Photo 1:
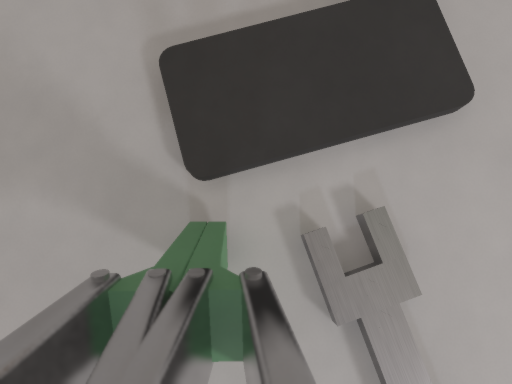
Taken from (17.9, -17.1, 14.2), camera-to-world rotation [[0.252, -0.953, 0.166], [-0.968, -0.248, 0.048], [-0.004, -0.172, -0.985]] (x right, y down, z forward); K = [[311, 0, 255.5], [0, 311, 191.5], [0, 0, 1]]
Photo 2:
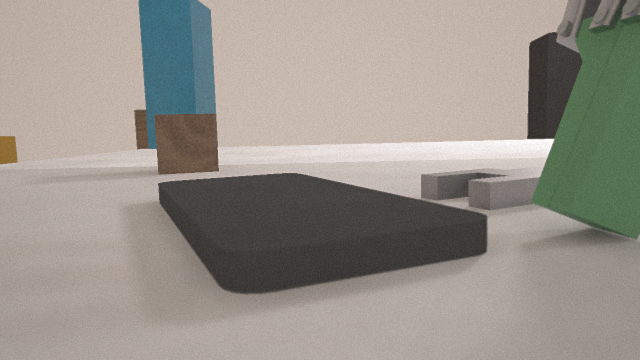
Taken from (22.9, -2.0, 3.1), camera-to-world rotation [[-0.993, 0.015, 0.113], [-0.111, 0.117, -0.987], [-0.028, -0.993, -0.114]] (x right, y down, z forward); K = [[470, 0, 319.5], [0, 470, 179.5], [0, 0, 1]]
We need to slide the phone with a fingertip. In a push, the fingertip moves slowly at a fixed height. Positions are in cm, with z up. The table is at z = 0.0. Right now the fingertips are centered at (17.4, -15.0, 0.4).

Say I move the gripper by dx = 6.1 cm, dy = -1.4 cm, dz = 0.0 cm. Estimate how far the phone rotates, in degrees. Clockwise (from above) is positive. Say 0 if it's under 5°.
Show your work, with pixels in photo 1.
The push goes from (208, 244) to (274, 125).
In photo 1, it goes mostly up.
The center of mass is at (313, 79).
The push's line passes left of the center of mass.
Pushing up, left of the center of mass, turns it clockwise.
Answer: 15

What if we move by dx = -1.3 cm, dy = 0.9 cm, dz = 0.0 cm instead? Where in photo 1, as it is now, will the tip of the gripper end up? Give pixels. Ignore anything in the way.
(181, 269)
